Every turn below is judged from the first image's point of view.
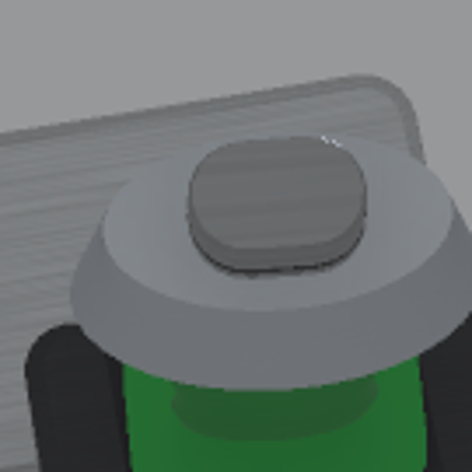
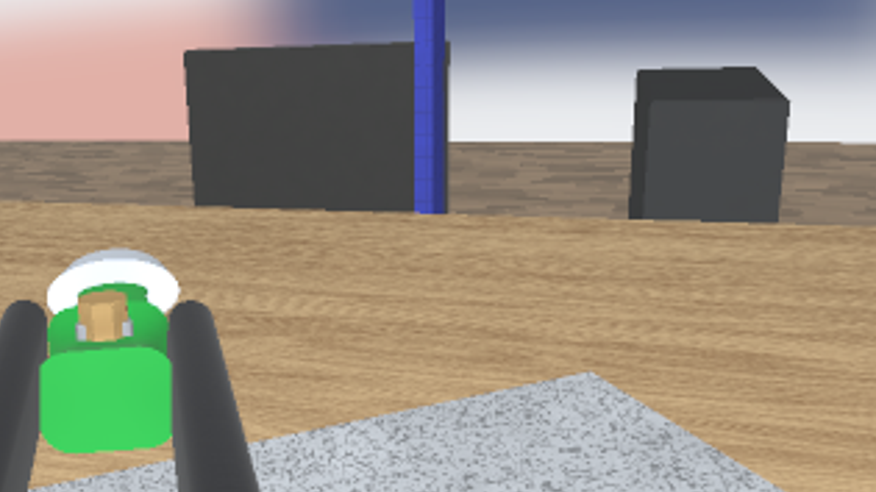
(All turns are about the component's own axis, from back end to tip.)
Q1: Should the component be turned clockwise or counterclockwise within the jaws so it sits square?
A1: counterclockwise

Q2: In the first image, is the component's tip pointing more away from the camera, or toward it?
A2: toward

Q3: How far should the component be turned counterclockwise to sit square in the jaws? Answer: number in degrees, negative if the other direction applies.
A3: +4.9

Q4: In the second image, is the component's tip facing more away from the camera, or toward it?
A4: away
